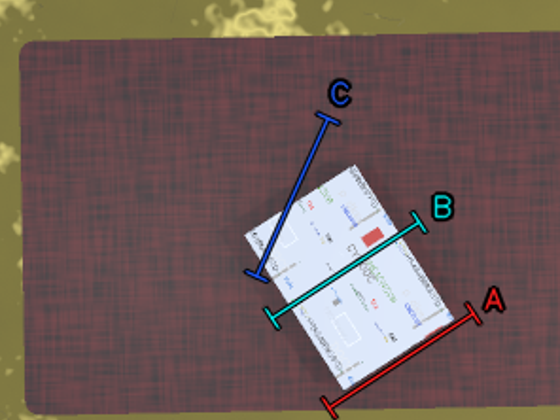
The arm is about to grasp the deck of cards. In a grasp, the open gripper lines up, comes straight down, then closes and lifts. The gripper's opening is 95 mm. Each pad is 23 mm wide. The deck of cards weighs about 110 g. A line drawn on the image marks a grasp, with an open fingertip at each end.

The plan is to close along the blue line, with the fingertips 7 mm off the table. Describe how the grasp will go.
It slips out as the fingers close.
